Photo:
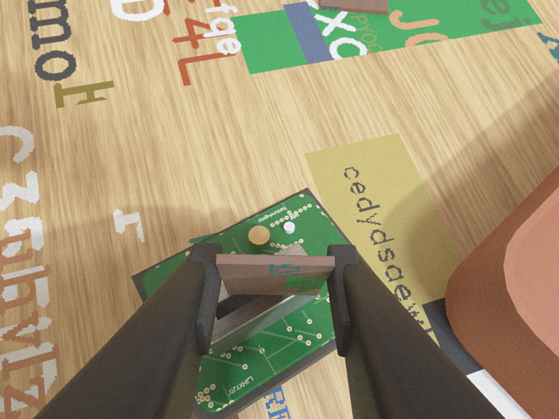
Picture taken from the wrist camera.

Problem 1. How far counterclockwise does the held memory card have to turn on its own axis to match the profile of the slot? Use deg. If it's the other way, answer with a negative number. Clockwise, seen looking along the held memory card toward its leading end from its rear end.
32.0

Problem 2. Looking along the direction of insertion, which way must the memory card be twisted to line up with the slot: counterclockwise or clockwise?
counterclockwise

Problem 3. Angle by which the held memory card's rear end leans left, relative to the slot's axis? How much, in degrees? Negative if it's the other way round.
-0.5

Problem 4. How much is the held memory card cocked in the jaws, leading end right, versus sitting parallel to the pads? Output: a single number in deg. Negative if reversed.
-1.1

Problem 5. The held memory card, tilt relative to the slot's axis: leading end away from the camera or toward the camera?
Away
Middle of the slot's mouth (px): (257, 289)
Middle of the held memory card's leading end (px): (272, 291)
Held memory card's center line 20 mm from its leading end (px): (274, 273)
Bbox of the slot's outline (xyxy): [210, 260, 301, 320]
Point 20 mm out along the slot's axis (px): (254, 257)
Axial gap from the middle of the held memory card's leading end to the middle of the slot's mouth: 0.5 mm
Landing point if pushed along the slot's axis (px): (272, 291)
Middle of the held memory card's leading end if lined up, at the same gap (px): (257, 288)
